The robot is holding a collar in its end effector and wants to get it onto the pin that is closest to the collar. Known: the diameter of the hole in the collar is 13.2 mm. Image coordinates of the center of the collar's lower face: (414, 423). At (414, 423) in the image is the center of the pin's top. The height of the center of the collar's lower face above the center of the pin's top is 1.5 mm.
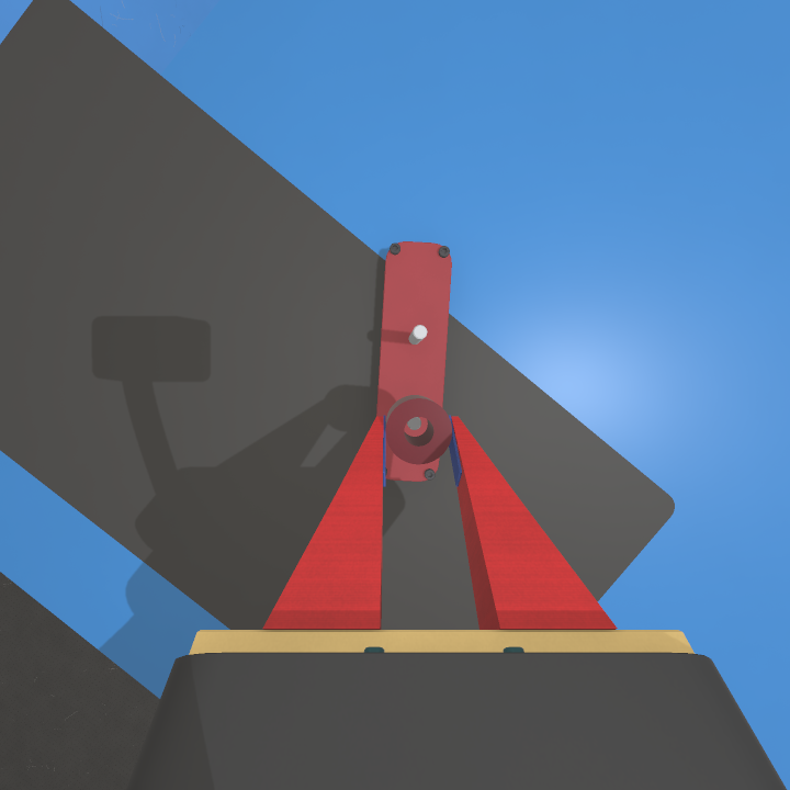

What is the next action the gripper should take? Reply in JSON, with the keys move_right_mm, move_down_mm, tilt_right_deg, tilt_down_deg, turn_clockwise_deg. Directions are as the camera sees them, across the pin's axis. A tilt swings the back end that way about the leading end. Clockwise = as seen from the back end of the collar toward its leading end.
{"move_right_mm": 0.0, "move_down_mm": 0.0, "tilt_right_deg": 0, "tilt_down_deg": 0, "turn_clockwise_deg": 0}
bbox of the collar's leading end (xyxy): [385, 395, 443, 452]
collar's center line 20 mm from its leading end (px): (418, 431)
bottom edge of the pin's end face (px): (414, 429)
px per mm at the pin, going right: 1.9
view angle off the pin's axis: 10 deg
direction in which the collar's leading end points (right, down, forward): [0.00, -0.04, 1.00]
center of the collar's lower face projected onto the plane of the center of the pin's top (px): (414, 423)
